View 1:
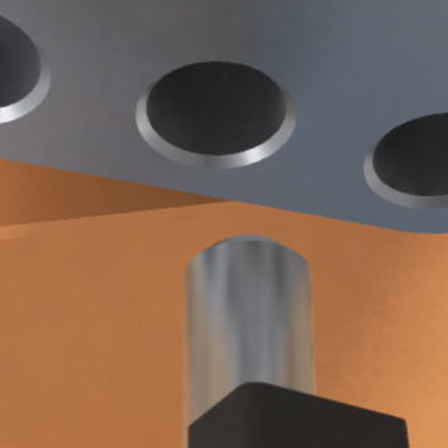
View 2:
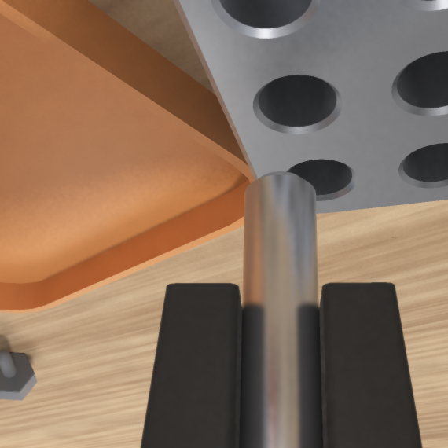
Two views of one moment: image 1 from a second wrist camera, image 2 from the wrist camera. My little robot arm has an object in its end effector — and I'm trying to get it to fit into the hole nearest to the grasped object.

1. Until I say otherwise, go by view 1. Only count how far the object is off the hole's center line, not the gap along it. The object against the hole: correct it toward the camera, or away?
toward the camera

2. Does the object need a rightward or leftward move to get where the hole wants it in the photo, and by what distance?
Leftward, 3 mm

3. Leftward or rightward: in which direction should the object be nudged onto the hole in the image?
Leftward

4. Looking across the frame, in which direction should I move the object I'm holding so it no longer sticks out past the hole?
To the left.
